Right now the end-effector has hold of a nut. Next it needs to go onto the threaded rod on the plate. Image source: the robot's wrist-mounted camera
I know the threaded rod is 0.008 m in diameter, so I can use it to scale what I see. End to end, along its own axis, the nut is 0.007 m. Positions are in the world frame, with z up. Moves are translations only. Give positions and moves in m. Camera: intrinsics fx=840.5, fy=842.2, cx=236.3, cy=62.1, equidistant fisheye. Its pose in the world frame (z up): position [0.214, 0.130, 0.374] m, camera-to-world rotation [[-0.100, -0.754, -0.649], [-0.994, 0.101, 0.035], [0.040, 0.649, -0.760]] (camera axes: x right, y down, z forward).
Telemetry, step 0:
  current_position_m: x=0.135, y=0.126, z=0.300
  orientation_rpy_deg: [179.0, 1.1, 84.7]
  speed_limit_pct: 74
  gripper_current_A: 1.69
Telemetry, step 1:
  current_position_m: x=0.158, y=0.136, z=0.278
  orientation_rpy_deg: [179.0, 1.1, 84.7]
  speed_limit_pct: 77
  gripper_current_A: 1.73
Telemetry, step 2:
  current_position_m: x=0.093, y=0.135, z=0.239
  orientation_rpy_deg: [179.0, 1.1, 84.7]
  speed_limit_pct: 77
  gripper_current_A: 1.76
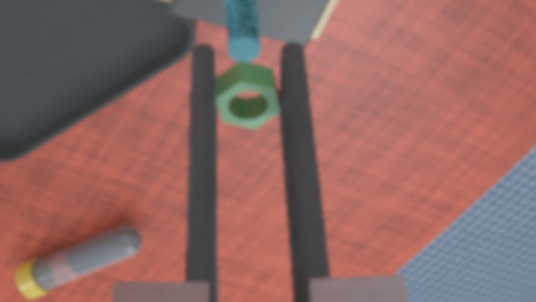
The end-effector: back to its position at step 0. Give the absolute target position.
x=0.135, y=0.126, z=0.300
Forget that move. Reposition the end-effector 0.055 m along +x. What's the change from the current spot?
x=0.055, y=0.000, z=0.000
